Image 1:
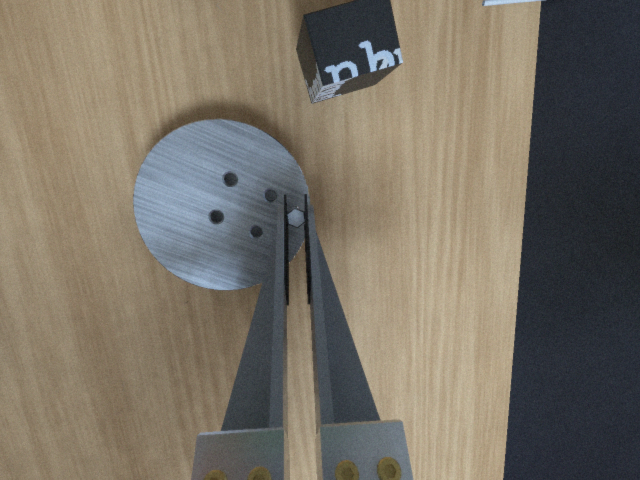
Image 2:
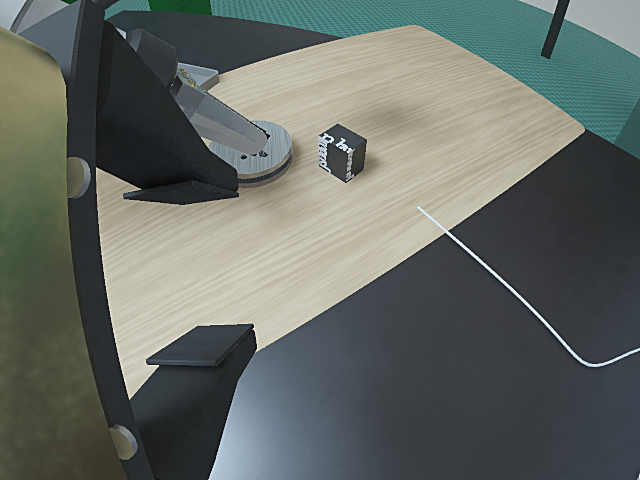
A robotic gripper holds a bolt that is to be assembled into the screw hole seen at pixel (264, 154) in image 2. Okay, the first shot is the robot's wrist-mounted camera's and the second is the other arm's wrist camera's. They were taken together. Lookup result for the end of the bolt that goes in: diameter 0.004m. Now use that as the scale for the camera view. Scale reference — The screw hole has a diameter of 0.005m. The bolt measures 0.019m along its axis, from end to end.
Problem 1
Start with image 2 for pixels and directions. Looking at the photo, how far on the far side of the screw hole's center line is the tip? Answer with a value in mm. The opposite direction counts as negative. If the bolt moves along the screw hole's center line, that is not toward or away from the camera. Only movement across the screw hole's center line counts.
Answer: -10.9
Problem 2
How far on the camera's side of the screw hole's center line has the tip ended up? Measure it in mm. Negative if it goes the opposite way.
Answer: 10.9
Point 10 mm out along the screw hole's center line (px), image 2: (263, 145)
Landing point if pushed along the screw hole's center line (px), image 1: (294, 208)
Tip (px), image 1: (295, 210)
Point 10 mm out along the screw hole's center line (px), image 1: (270, 197)
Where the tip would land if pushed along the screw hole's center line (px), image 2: (263, 163)
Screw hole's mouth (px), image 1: (270, 195)
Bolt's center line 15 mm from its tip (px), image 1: (296, 216)
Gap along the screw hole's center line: 8.7 mm
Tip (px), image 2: (261, 155)
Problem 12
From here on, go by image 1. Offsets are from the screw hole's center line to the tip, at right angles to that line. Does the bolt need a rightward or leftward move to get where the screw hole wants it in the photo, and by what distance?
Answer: Leftward, 9.7 mm
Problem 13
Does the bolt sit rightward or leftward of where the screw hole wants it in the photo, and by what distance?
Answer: Rightward, 9.7 mm
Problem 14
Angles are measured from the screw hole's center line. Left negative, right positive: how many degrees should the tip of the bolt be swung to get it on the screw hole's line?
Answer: -4°
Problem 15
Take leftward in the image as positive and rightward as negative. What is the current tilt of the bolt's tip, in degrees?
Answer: -4°
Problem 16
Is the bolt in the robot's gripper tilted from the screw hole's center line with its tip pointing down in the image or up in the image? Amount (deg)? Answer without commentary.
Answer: 0°
